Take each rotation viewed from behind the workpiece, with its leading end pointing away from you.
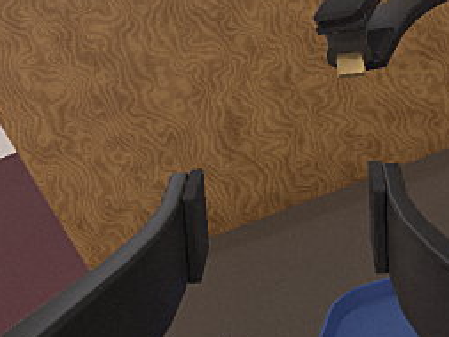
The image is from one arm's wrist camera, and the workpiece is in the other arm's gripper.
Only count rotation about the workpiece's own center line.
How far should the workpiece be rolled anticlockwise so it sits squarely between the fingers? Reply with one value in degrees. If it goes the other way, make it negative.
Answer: -17
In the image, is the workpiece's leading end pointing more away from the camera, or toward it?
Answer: toward
